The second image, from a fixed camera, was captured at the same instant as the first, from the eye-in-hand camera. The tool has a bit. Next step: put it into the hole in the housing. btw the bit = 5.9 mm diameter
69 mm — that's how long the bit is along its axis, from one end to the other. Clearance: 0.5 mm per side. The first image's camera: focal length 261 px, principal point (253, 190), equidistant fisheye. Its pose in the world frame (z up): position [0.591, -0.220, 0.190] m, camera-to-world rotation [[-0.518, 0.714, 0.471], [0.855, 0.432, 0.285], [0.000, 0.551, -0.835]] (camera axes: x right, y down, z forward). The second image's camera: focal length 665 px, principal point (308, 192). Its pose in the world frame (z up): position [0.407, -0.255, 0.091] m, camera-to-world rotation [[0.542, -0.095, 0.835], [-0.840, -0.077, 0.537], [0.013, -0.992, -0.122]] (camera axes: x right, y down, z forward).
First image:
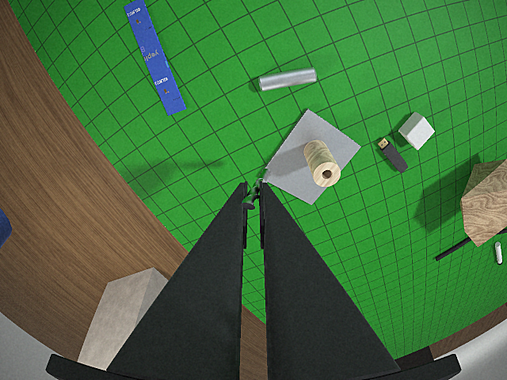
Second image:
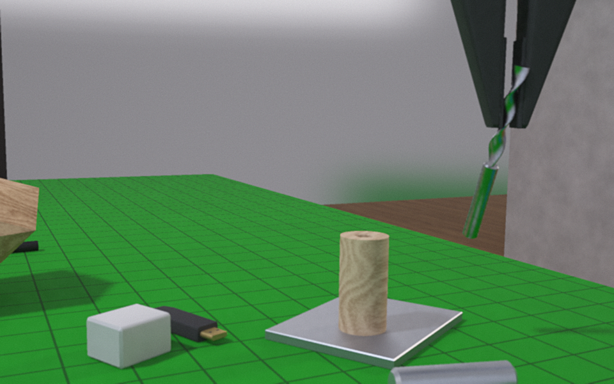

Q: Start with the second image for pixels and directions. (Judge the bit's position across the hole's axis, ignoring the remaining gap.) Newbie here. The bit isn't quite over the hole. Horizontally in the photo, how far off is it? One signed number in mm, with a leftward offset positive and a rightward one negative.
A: -40.9 mm
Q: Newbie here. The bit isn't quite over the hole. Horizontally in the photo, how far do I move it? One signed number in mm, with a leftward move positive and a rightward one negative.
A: +40.9 mm
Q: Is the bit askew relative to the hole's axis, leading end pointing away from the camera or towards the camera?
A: away
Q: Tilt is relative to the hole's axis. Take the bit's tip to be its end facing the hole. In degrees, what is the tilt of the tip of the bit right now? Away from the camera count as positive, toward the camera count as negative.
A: +17°
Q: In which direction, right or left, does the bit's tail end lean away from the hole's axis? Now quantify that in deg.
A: 11° right
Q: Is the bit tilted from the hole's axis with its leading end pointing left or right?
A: left
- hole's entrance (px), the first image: (327, 174)
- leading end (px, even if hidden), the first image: (266, 172)
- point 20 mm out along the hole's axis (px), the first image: (334, 191)
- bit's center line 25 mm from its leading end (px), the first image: (261, 181)
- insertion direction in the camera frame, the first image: [0.00, -0.55, 0.83]
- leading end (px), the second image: (469, 235)
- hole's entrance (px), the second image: (364, 235)
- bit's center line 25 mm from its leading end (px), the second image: (487, 178)
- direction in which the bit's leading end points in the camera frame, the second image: [-0.16, 0.89, 0.43]
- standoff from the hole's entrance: 1.0 mm
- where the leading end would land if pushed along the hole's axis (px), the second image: (469, 238)
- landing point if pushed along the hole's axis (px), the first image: (266, 172)
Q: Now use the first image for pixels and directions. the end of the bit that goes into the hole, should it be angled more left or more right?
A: left
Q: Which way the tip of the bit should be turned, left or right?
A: It should be turned to the left.
